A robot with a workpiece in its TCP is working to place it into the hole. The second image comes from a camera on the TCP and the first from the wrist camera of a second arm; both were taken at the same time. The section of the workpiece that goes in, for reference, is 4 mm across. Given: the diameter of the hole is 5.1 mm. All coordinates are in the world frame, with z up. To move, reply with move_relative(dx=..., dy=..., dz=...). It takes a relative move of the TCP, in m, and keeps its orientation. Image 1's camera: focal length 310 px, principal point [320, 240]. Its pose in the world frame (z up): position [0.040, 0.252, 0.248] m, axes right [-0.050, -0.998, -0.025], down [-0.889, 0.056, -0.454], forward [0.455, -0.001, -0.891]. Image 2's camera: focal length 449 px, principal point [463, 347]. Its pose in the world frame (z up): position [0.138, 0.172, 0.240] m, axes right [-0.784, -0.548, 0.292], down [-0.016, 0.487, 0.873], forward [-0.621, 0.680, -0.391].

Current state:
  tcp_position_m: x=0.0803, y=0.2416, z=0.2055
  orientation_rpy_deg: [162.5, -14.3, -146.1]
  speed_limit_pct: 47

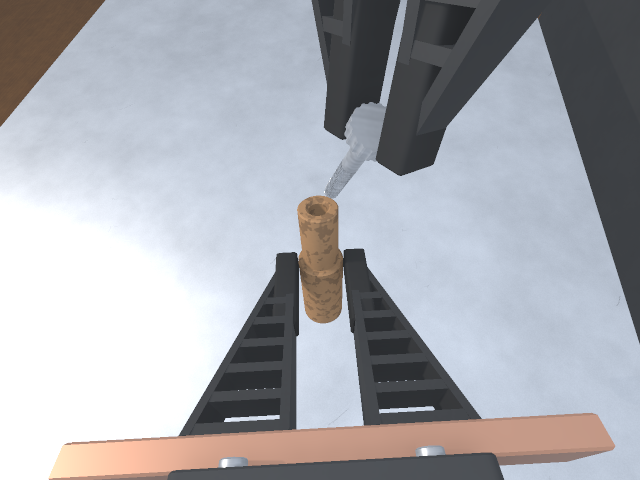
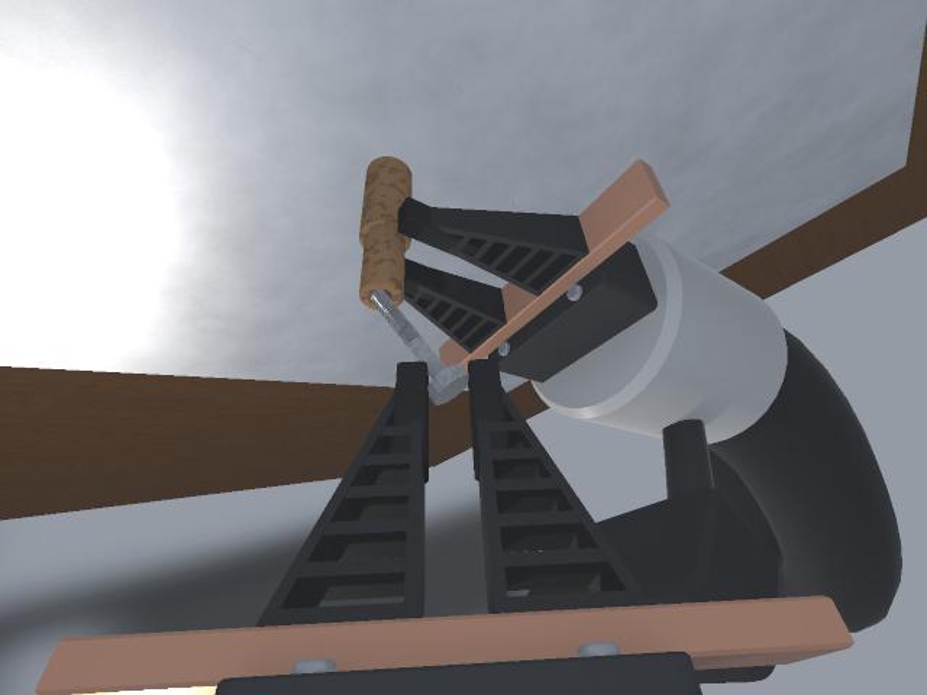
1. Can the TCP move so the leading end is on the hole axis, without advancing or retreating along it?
move_relative(dx=-0.0026, dy=0.0038, dz=0.0008)
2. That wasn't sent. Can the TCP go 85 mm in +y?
move_relative(dx=0.0000, dy=0.0850, dz=0.0000)
